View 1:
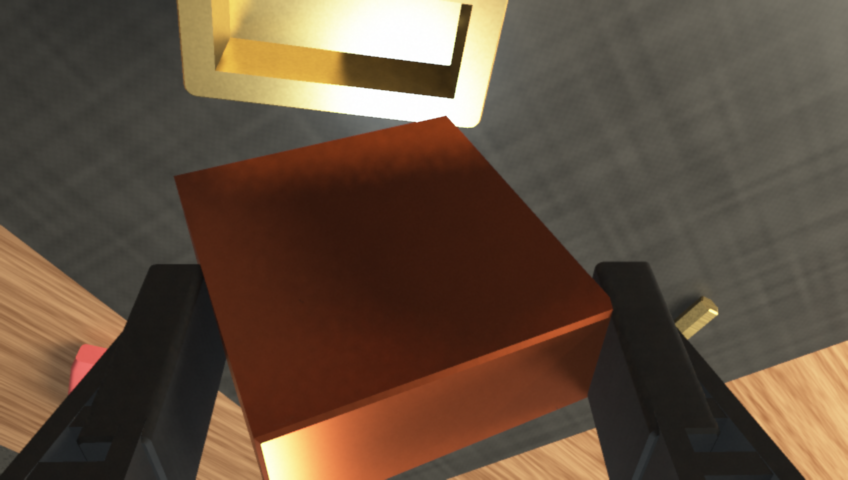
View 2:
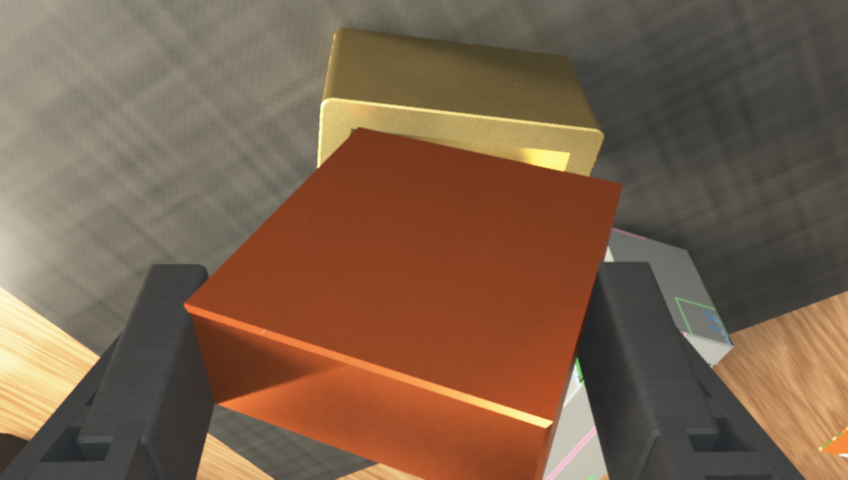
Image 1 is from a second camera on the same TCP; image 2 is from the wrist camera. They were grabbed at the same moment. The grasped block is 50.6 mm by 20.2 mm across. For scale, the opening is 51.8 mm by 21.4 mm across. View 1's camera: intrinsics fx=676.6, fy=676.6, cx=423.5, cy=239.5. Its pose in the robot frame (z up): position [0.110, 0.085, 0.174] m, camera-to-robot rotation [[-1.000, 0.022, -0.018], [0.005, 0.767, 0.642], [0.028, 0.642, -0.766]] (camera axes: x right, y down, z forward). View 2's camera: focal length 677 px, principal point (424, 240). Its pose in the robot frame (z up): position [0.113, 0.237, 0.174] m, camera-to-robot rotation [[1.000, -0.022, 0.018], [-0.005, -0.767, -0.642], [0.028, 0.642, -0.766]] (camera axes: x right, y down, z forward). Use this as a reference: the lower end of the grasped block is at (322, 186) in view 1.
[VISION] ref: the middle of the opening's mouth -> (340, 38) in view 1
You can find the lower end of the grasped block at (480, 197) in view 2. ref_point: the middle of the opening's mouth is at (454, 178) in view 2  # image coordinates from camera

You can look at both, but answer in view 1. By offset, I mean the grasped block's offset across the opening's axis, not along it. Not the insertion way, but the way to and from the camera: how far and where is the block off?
16.5 mm too far from the camera
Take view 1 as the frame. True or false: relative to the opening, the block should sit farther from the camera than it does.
False
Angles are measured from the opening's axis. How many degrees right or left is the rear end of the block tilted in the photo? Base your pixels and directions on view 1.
23° right.
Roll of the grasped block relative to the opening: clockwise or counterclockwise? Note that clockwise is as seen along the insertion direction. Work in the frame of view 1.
counterclockwise
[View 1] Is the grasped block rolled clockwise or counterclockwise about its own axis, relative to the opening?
counterclockwise
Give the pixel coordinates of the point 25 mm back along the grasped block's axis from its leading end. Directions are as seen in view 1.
(370, 271)
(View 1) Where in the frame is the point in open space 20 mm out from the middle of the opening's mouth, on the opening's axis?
(333, 83)
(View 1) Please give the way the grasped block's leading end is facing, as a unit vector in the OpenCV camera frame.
[-0.42, -0.61, 0.67]
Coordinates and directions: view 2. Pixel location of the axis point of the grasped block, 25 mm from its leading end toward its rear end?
(434, 275)
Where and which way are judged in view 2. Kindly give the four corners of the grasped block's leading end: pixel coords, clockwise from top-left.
(363, 128), (619, 184), (599, 267), (365, 208)
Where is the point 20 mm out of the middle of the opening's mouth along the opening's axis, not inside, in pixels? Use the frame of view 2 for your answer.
(459, 231)
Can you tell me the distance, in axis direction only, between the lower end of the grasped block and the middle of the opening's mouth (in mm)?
29.8
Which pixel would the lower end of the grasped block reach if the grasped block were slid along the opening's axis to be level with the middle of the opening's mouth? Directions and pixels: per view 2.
(468, 119)
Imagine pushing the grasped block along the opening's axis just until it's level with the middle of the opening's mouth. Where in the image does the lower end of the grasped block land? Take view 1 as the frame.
(334, 108)
